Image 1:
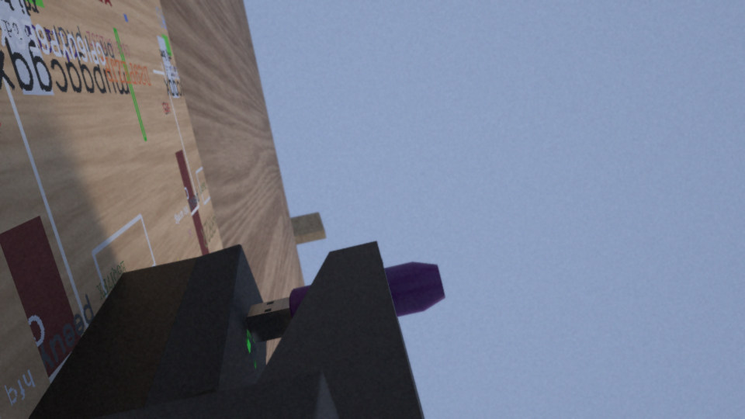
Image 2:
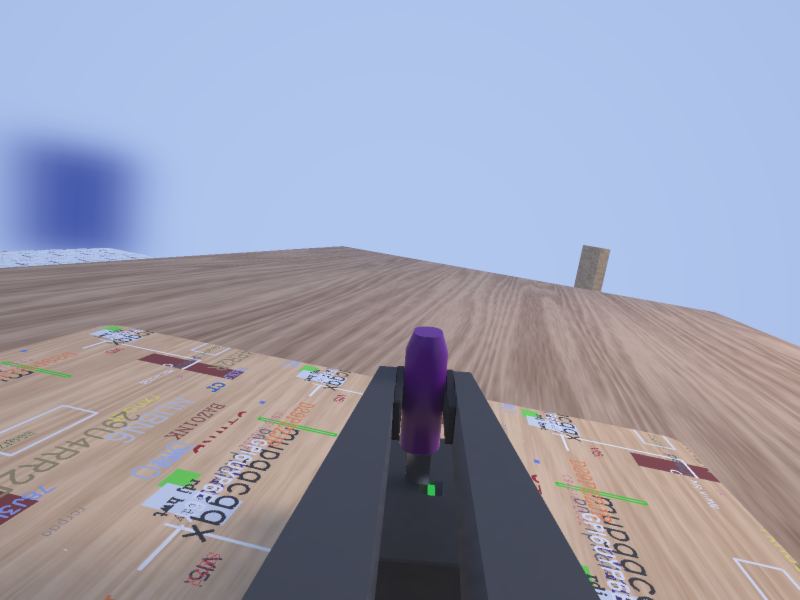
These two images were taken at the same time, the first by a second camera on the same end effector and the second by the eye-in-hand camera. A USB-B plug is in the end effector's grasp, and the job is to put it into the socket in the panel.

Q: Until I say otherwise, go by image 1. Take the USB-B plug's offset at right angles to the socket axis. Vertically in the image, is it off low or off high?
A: High
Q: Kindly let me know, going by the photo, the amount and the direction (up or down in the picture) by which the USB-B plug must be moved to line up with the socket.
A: Down, 5.9 mm
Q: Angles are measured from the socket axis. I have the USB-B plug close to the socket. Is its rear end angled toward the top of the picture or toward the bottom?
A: Bottom
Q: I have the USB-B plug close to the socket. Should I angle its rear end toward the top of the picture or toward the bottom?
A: Top
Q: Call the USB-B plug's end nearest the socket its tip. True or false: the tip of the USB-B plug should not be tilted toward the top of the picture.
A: True
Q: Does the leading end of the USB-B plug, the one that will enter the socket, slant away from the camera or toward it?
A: away
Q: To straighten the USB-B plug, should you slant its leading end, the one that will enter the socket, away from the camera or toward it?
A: toward
